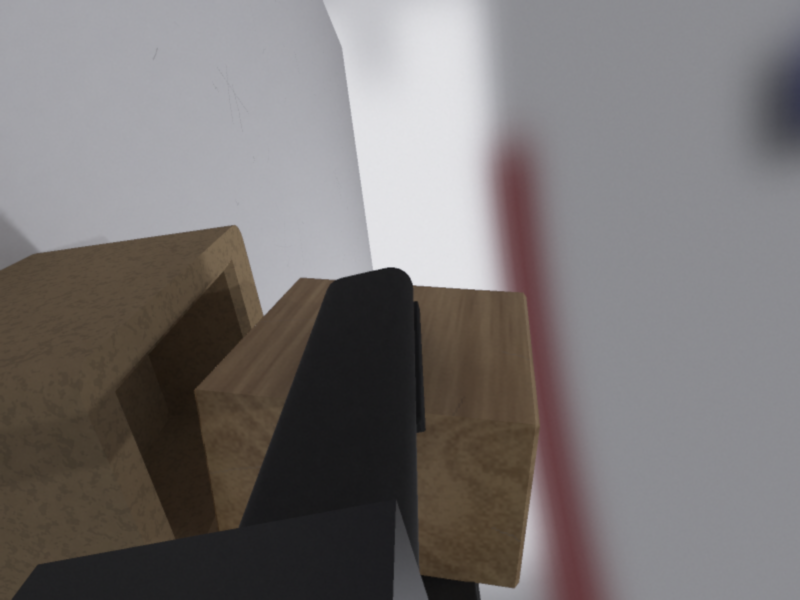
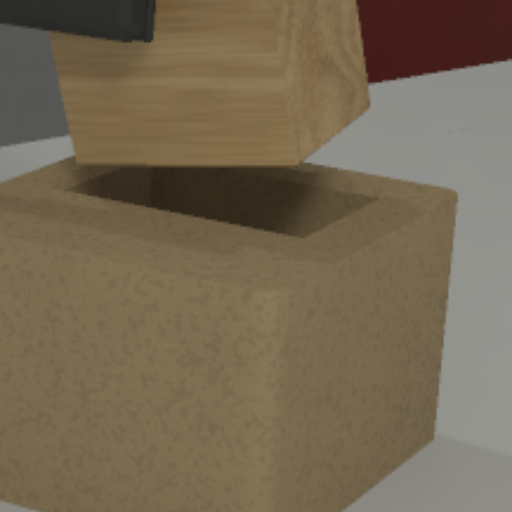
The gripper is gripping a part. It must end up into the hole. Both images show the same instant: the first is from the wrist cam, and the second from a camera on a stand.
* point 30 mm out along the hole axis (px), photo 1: [359, 382]
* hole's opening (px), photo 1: [218, 399]
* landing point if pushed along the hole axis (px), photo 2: [222, 186]

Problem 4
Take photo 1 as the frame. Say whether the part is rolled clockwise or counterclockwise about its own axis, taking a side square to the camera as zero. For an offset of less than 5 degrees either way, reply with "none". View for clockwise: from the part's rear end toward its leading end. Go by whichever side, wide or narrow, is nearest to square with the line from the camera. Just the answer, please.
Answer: counterclockwise
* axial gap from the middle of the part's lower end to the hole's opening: 9.7 mm
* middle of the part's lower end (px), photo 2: [224, 138]
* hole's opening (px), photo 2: [220, 187]

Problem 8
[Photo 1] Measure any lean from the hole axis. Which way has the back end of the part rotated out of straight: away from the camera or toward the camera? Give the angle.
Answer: Toward the camera, 3.6°

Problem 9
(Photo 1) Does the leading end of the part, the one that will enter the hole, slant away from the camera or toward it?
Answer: away
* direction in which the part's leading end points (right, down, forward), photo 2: [0.17, 0.86, 0.48]
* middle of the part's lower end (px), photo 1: [263, 392]
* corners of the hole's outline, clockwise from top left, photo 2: [51, 184], [152, 146], [385, 189], [298, 233]
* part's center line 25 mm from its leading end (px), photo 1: [381, 404]
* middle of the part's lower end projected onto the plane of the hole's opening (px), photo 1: [218, 398]

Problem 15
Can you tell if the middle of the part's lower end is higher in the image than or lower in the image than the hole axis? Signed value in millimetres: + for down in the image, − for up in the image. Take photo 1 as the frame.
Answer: -0.4

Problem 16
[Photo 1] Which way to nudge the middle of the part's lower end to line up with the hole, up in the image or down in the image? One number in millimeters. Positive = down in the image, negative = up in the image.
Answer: 0.4
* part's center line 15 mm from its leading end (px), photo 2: [210, 63]

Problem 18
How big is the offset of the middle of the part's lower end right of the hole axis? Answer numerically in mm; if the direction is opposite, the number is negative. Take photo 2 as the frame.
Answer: 0.4
